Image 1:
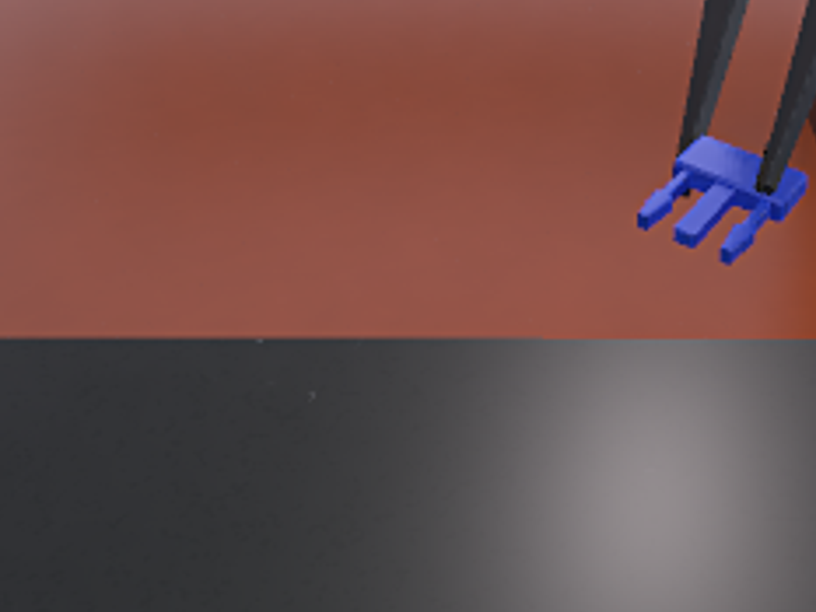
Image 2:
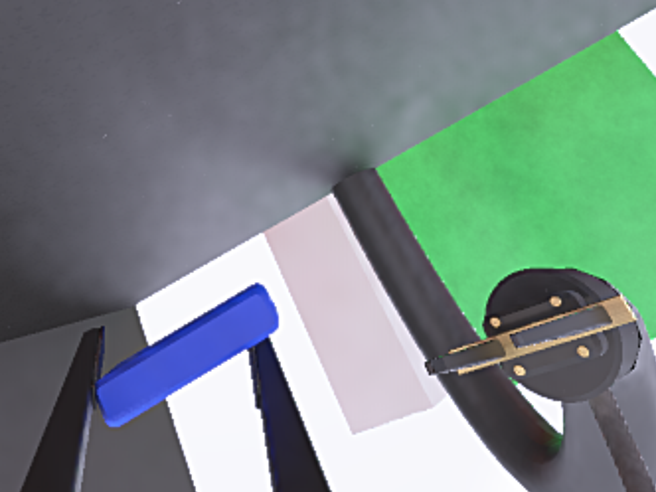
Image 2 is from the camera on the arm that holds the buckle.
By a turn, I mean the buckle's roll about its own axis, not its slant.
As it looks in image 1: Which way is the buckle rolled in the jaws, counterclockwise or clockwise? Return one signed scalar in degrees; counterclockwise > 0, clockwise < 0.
-29

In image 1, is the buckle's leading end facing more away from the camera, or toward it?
Toward

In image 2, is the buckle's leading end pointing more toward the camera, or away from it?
Away

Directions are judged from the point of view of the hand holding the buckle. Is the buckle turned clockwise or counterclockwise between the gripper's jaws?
Counterclockwise
